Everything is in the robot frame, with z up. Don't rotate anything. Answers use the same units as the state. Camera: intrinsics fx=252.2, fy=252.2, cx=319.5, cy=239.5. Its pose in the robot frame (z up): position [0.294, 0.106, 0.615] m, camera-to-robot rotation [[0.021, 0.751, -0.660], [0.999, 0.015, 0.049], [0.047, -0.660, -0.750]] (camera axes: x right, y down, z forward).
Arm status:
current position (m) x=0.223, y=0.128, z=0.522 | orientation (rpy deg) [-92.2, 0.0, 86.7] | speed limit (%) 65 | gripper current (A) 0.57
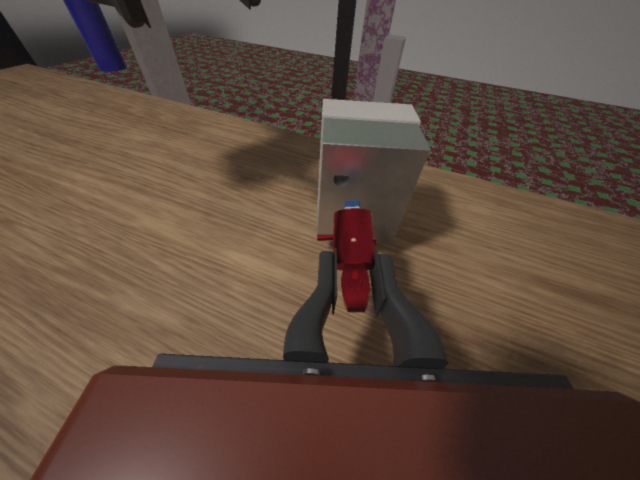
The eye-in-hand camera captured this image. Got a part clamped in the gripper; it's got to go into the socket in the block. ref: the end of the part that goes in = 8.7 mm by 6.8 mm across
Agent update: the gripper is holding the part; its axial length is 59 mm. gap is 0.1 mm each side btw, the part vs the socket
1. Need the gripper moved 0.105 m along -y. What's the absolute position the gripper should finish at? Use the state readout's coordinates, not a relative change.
x=0.223, y=0.023, z=0.522
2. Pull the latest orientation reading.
[-92.2, 0.0, 86.7]
